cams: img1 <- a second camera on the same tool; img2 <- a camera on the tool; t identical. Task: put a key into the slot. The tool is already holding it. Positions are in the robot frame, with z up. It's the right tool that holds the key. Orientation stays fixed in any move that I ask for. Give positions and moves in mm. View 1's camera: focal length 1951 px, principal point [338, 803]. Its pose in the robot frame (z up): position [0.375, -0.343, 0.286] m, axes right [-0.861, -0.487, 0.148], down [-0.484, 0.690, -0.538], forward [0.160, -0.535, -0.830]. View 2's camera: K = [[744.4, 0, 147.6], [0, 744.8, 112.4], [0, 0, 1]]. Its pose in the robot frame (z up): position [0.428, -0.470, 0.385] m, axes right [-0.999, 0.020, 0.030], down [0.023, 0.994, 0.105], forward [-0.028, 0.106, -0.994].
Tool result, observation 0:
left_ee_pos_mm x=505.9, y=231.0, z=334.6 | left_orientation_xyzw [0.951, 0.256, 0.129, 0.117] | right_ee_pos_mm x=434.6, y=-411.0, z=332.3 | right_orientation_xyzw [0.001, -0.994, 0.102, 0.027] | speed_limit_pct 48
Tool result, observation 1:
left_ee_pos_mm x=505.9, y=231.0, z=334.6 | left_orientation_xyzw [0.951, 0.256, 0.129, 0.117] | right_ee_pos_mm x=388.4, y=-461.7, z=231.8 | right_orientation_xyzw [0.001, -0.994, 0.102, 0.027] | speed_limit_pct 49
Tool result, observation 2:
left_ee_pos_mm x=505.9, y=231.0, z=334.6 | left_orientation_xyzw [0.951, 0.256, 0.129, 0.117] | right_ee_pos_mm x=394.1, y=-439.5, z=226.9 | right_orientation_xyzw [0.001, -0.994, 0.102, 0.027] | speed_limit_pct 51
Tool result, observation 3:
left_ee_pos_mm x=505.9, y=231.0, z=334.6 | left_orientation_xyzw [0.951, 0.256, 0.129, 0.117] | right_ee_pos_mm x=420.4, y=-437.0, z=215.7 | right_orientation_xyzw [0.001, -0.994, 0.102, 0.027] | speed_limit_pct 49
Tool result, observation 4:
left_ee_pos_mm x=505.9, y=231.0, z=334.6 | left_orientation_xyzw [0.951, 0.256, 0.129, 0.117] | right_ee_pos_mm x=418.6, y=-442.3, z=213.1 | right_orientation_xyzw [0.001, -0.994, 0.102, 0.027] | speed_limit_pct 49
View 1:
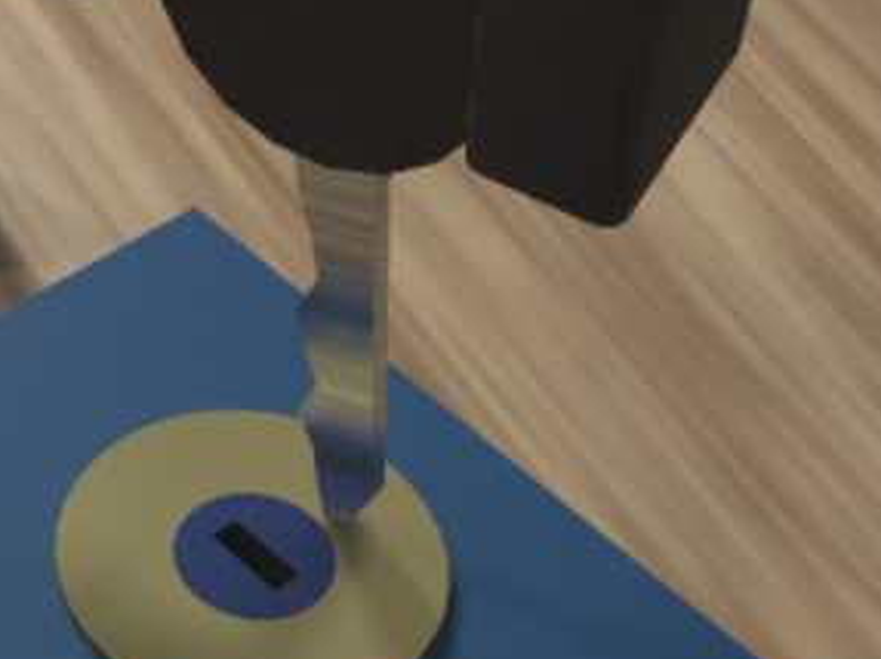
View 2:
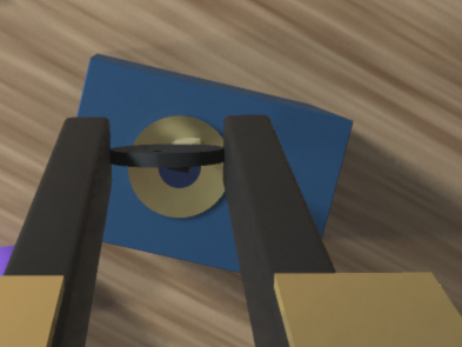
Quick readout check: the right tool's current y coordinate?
-442.3 mm

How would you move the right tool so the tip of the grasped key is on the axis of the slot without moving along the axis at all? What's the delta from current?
x=3.3, y=7.4, z=0.0

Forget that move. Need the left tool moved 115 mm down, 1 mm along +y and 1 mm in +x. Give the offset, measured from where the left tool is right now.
x=1.0, y=1.0, z=-115.0

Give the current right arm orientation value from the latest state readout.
[0.001, -0.994, 0.102, 0.027]

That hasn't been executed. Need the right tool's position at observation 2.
x=394.1, y=-439.5, z=226.9
